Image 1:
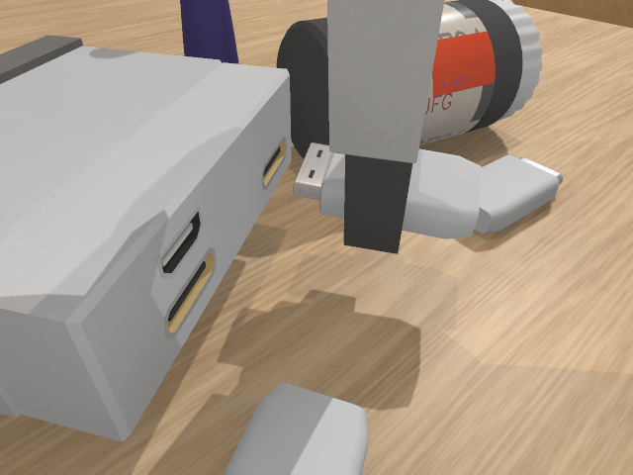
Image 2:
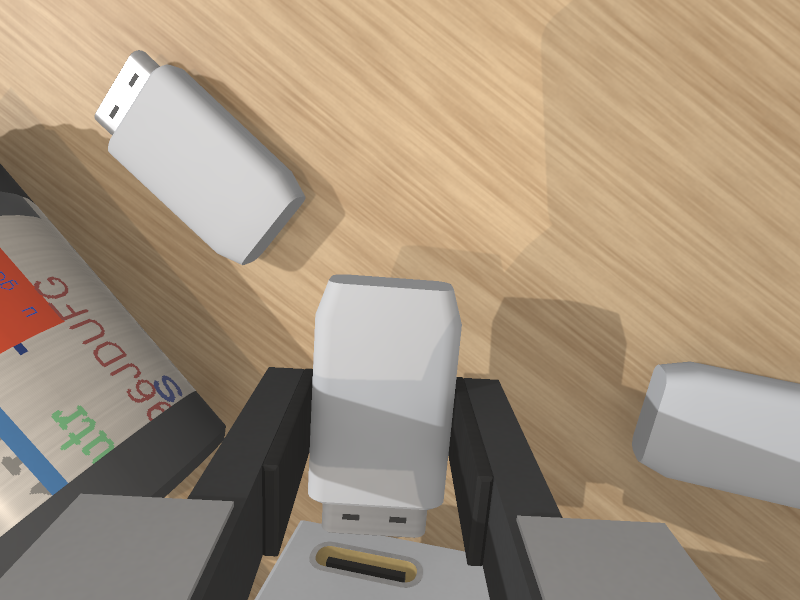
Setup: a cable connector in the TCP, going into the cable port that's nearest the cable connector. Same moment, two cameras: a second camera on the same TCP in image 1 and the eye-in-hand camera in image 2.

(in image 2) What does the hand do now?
Swing the cable connector's rear end 3 degrees closer to the camera, pivoting on its tip. Roll it 12 degrees clockwise, as seen from its rear end. Move the cable connector 1.1 mm left. Then slide it straight in.
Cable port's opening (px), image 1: [275, 162]
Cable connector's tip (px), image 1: [302, 168]
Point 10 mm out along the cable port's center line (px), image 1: [309, 166]
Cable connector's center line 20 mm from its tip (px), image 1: [373, 181]
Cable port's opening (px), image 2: [365, 563]
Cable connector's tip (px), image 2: [373, 527]
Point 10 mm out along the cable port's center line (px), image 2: [368, 519]
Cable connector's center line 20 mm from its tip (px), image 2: [380, 429]
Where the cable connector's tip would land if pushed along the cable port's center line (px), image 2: [371, 564]
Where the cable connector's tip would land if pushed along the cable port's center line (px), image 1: [273, 164]
